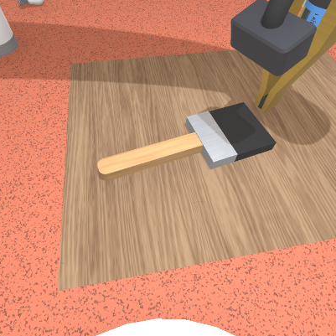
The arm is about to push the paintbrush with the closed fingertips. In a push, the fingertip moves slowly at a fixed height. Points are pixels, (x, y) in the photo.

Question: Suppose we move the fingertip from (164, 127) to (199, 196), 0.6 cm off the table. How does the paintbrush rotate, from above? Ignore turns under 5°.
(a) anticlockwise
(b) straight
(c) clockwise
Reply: a
